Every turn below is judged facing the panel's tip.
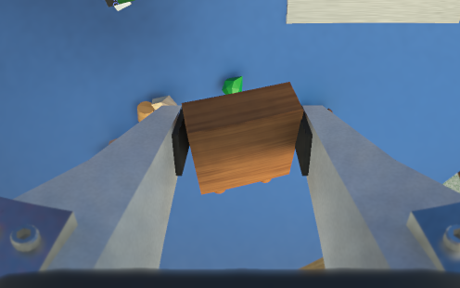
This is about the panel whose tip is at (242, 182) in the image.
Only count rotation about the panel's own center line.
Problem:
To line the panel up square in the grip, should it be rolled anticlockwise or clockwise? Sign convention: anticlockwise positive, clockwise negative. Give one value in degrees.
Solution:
+14.8
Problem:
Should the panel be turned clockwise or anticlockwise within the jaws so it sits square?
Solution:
anticlockwise
